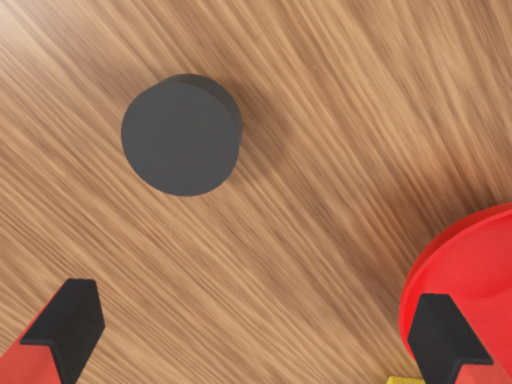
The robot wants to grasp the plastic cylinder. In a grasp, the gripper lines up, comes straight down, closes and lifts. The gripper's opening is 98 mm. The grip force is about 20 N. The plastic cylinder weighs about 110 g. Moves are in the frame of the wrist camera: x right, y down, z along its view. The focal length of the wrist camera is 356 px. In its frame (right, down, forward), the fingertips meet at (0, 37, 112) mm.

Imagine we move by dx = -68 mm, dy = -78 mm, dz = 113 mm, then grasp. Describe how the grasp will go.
A finger hits the plastic cylinder on the way in.
